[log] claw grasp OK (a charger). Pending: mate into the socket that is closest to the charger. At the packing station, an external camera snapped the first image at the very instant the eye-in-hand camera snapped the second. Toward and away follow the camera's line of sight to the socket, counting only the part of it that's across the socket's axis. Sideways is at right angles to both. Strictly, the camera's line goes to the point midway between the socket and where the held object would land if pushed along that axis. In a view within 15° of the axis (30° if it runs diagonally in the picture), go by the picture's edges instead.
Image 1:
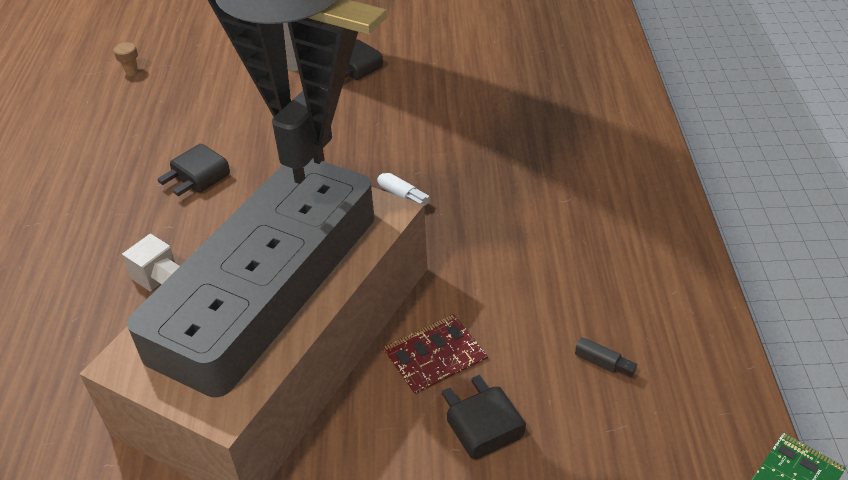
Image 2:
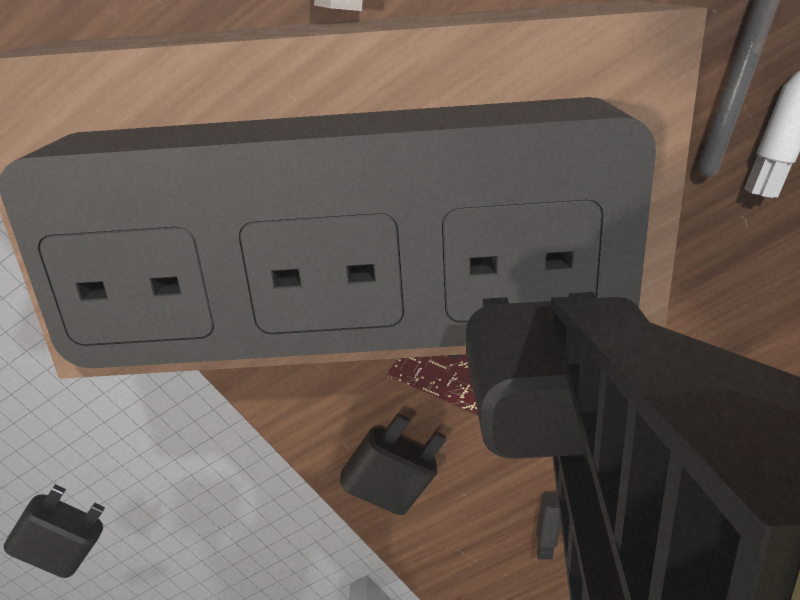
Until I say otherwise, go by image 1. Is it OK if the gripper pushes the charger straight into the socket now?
Yes. It's lined up and straight, so push it straight in.

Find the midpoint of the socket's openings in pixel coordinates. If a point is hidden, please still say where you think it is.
(314, 199)

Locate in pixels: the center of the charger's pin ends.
(309, 171)

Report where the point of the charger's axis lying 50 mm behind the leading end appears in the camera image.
(299, 107)

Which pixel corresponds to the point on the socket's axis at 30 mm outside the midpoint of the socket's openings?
(308, 164)

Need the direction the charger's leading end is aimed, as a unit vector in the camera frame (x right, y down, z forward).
[0.04, 0.71, 0.70]

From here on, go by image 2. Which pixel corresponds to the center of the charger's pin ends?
(537, 301)

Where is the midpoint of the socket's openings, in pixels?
(521, 263)

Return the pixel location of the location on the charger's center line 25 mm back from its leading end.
(559, 351)

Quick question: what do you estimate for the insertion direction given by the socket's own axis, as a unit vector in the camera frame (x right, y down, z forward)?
[-0.01, -0.44, 0.90]

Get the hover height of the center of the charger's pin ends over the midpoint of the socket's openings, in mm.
24.3 mm

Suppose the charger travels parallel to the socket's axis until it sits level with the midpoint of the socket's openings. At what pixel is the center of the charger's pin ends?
(520, 264)

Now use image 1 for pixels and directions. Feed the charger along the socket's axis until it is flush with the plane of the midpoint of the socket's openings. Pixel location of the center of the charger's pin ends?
(314, 199)
